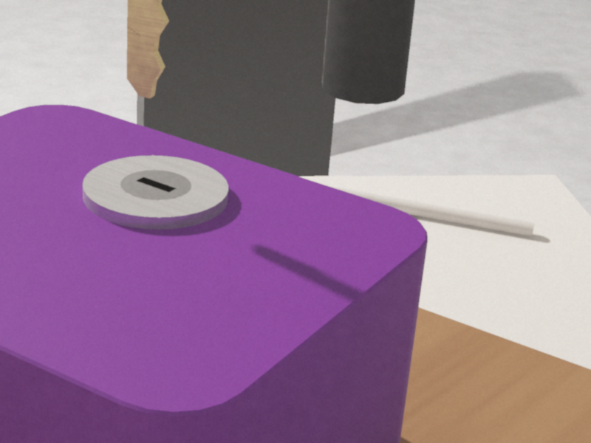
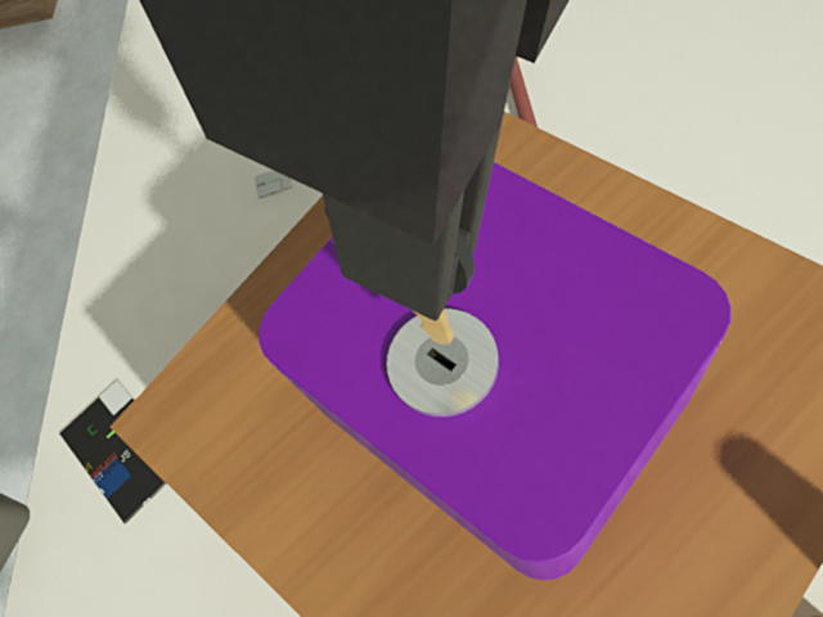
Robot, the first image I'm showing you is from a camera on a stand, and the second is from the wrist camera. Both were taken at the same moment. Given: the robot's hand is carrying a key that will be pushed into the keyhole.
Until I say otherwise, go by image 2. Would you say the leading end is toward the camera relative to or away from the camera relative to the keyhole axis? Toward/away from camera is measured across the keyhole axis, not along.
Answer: toward

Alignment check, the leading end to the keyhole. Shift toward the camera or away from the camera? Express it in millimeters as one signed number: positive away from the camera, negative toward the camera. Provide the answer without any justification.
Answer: 2.4

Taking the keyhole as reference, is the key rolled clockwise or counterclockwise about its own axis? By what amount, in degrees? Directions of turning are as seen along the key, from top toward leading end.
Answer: counterclockwise, 11.6°

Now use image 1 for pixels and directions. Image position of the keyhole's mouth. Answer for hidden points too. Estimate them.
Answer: [156, 184]

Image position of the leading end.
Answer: [146, 95]

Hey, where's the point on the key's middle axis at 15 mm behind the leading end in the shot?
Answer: [148, 18]

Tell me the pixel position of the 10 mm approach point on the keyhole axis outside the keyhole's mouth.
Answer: [157, 136]

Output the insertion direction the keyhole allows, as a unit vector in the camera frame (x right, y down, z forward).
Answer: [-0.07, 0.89, 0.45]

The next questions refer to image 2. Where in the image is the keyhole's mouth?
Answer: [441, 359]

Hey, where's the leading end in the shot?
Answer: [438, 338]

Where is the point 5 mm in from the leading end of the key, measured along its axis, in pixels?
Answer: [435, 330]

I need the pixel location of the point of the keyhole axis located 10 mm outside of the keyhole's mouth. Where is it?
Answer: [435, 344]

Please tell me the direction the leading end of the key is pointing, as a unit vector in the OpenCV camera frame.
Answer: [0.19, 0.42, 0.89]

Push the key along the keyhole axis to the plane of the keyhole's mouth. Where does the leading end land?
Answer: [449, 366]

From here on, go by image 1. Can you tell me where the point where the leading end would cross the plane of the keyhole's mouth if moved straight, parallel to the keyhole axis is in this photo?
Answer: [145, 180]

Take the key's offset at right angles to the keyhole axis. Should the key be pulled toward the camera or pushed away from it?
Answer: pulled

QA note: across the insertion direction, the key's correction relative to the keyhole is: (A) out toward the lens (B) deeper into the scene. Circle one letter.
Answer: A

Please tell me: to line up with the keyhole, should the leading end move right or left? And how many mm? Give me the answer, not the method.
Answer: right, 2.1 mm

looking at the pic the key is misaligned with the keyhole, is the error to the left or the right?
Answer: to the left
